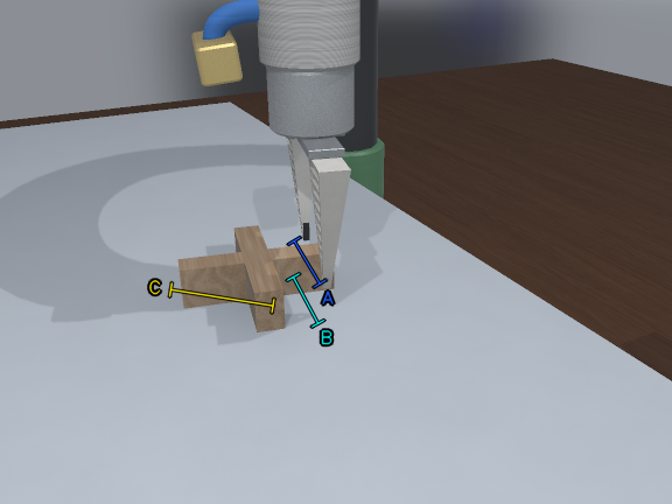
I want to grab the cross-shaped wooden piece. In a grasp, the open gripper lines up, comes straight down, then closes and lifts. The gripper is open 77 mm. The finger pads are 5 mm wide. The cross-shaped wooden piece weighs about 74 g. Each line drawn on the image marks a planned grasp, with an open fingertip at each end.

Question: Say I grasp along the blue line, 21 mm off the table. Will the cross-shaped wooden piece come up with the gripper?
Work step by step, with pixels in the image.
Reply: Open fingertips: (294, 240) and (319, 283)
Way in: clear.
The fingers overlap it by 9 mm from their tips.
Width at the pads: 19 mm
Once gripped, the pads press on it head-on.
Weight: about 74 g
Center of mass: (257, 274), 37 mm horizontally from the middle of where it's gripped
The pads can hold that.
Answer: Yes.
